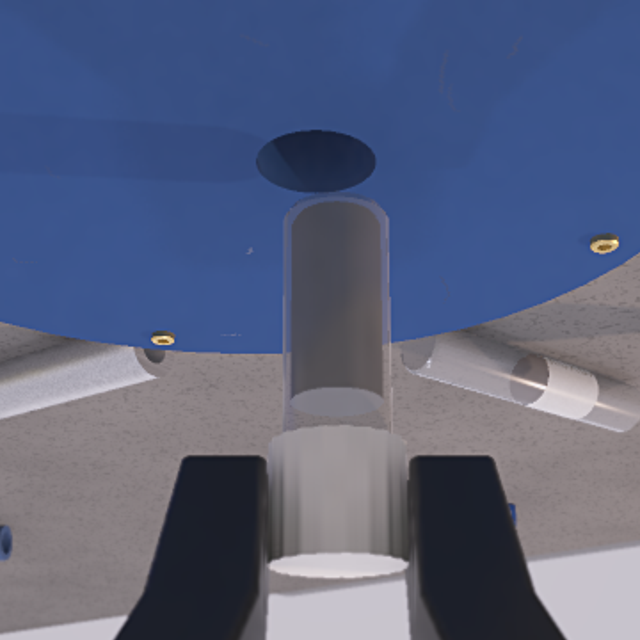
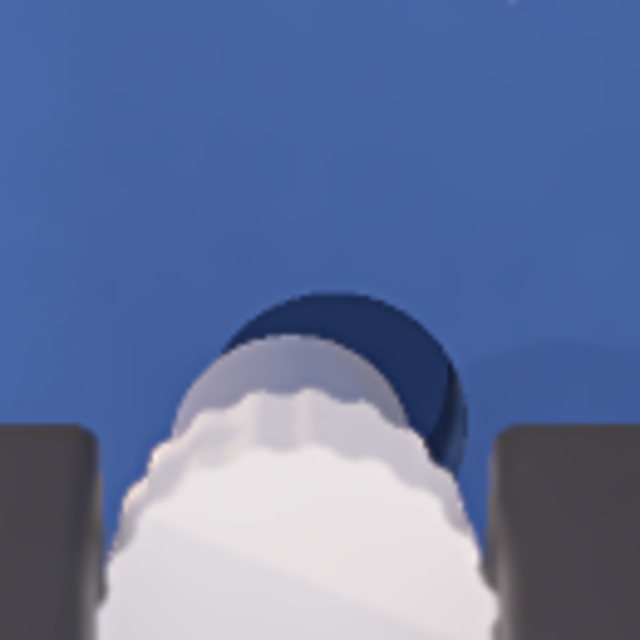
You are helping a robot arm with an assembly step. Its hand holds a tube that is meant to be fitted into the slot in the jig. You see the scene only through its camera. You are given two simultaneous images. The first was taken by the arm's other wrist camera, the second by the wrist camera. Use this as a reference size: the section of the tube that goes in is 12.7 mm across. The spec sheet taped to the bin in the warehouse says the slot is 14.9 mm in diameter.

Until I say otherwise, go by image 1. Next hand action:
Move the tube 2 mm left. Then push it straight in.
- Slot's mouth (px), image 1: (316, 163)
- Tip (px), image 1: (335, 214)
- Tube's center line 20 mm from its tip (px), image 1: (336, 369)
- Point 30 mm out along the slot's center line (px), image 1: (315, 392)
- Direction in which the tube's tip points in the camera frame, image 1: [0.00, -0.97, 0.26]
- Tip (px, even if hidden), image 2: (290, 451)
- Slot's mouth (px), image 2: (333, 425)
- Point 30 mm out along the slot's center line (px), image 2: (347, 535)
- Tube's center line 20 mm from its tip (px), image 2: (292, 526)
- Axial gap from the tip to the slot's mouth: 7 mm
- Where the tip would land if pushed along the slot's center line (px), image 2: (289, 428)
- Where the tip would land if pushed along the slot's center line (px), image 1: (335, 162)
